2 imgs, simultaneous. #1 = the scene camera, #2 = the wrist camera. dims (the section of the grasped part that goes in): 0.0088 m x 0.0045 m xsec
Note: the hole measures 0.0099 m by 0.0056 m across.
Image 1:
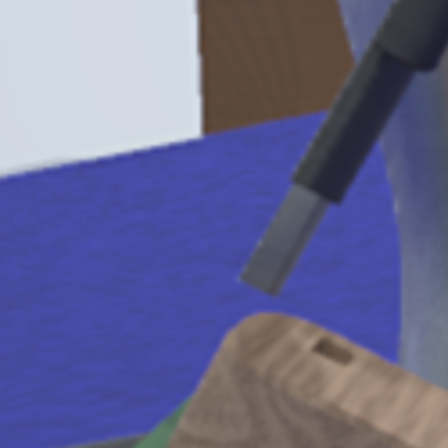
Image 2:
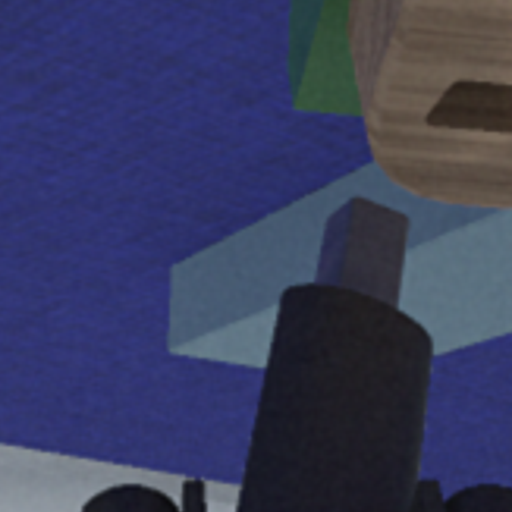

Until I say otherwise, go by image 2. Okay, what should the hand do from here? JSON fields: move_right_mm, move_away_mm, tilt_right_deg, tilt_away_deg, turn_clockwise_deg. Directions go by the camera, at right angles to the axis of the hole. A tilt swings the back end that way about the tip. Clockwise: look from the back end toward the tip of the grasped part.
{"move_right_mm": 12.4, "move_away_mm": -9.6, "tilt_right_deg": 12, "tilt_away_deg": 6, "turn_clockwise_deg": -10}

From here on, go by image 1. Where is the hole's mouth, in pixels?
x=333, y=352

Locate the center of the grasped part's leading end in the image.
x=258, y=289

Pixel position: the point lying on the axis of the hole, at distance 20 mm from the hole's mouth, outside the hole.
x=401, y=228

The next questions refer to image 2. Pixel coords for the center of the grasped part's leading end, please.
x=373, y=220

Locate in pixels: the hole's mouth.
x=481, y=106

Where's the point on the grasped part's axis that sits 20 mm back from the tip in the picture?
x=351, y=354

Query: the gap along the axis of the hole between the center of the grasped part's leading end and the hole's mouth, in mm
1.2

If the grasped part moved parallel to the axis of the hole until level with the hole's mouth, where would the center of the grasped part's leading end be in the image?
x=372, y=212

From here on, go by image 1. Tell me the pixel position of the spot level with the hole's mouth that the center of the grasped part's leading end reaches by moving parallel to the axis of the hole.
x=254, y=296
